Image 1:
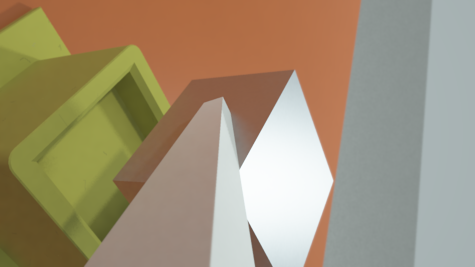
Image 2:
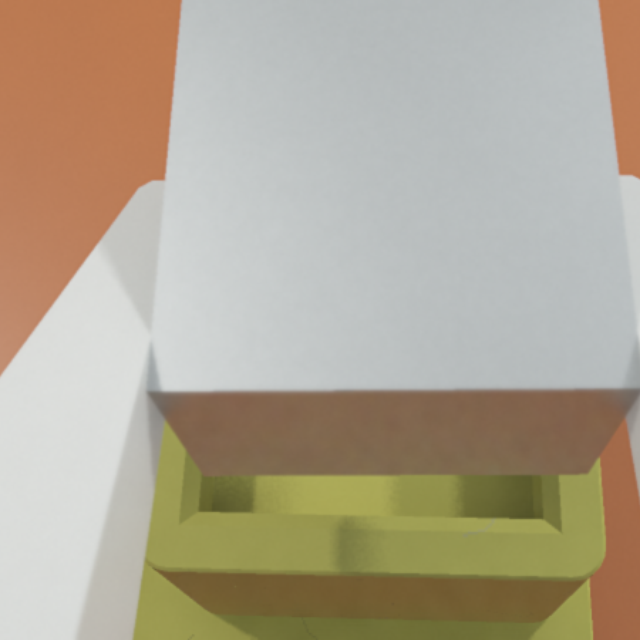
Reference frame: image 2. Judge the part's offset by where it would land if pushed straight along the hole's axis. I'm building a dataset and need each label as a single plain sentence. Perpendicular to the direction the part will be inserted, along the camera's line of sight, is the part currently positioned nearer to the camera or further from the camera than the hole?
It is positioned nearer to the camera.

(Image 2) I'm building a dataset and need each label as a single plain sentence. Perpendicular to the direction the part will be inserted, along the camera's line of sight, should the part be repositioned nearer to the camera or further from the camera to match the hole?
It should be repositioned further from the camera.

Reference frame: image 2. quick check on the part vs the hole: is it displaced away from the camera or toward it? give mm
toward the camera, 2 mm

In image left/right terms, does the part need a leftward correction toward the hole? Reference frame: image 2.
Yes
